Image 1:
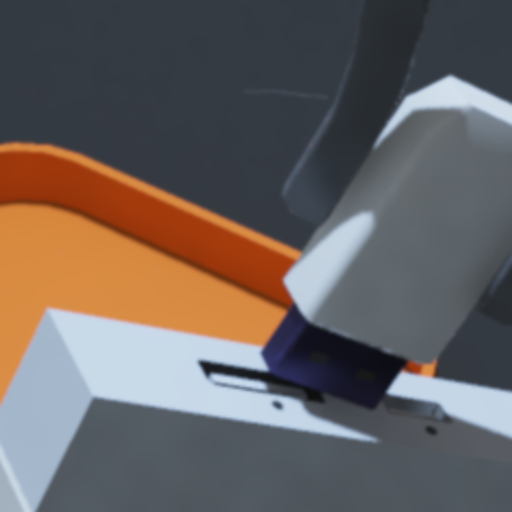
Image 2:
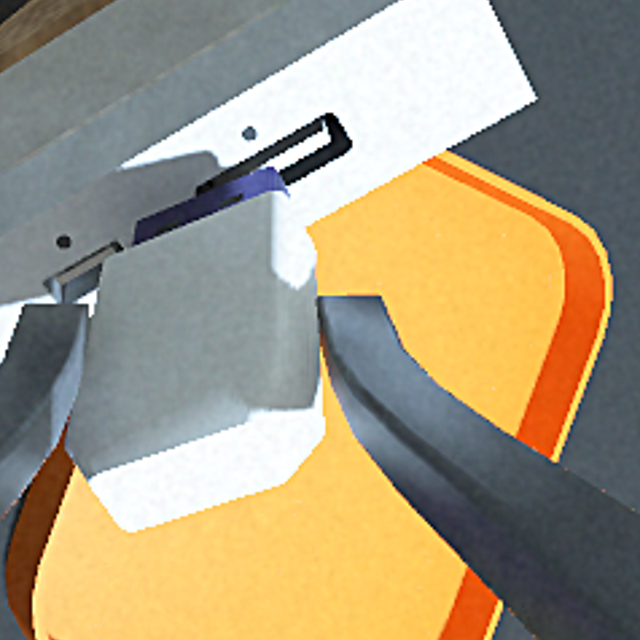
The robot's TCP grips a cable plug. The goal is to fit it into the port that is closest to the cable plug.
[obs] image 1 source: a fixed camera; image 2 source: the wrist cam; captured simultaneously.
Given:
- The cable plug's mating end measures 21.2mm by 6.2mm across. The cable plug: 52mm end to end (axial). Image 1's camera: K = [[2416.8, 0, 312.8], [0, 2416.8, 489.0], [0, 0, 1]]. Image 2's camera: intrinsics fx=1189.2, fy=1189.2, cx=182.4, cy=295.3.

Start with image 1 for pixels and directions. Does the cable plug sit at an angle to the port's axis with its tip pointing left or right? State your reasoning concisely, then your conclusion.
Tip at (317, 382)
50 mm back along its center line: (498, 121)
If it were straight, that would be at (468, 111)
The difference has a component of 31.6 px right
At about 6.84 px/mm, that's 31.6 / 6.84 = 4.6 mm
Its back end leans asin(4.6 / 50) = 5° that way, so its tip points left
Final answer: Left
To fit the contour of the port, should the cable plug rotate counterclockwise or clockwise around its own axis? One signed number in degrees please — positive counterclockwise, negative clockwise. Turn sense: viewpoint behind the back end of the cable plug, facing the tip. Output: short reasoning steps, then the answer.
Across its tip, its midline runs from (262, 362) to (369, 401)
Matched to the port, that would run from (264, 365) to (367, 398)
So it's rolled about 4° clockwise
Final answer: 4
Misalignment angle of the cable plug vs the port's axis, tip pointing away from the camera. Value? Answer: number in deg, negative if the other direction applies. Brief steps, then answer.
If it were straight, the cable plug would be seen about 64° from end-on
It's seen about 69° from end-on
Its back end leans 69 - 64 = 5° away from the camera, so its tip points toward the camera
Final answer: -5
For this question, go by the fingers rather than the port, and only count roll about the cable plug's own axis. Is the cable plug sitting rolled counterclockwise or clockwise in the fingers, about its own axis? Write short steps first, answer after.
Across its tip, its midline runs from (262, 362) to (369, 401)
Square in the fingers, that would run from (259, 347) to (374, 416)
So it's rolled about 26° counterclockwise
Final answer: Counterclockwise
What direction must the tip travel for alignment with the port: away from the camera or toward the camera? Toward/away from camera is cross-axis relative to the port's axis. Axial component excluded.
Toward
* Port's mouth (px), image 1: (261, 381)
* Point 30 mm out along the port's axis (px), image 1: (349, 221)
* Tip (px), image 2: (212, 210)
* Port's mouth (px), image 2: (272, 169)
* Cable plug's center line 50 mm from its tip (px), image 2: (189, 467)
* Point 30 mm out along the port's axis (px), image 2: (299, 282)
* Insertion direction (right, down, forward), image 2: [-0.04, -0.51, 0.86]
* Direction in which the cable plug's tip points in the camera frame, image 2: [0.06, -0.57, 0.82]
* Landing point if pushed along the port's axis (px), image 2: (211, 206)
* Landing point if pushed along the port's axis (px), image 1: (313, 389)
